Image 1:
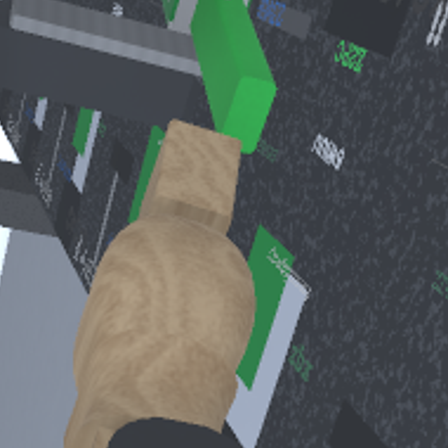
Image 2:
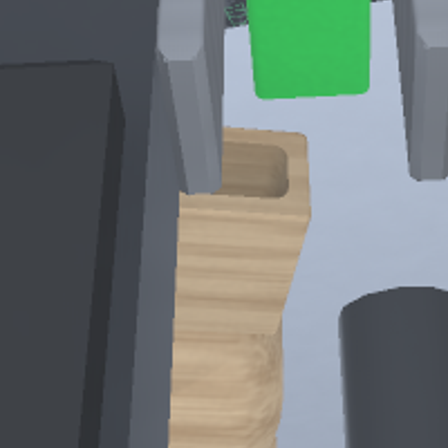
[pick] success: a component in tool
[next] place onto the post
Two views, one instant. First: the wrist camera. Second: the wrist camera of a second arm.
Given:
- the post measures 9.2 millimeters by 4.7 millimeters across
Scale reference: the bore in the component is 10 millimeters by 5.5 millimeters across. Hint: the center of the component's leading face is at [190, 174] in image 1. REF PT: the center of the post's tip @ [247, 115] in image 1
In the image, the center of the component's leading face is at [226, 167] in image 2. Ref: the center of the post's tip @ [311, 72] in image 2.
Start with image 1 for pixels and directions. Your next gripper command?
Tilt the component's back end 13 degrees right and 7 degrees towards the camera, pivoting on its leading end. Shift the component 8.4 mm right and 3.1 mm towards the camera. Then slide it straight on.

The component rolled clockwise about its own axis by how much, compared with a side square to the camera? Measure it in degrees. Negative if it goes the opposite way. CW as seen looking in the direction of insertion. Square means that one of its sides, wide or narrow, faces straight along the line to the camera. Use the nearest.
9
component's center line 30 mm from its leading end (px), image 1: [161, 336]
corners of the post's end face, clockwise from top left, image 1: [241, 74], [278, 84], [253, 155], [217, 146]
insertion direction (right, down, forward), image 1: [0.00, -0.63, 0.78]
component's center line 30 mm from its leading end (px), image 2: [177, 380]
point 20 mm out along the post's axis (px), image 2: [317, 204]
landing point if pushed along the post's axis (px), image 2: [222, 135]
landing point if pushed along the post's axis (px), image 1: [187, 158]

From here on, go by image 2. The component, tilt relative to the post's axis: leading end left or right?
right

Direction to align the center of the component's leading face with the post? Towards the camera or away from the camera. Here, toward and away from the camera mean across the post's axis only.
away

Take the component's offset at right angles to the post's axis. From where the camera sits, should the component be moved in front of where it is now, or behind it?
behind
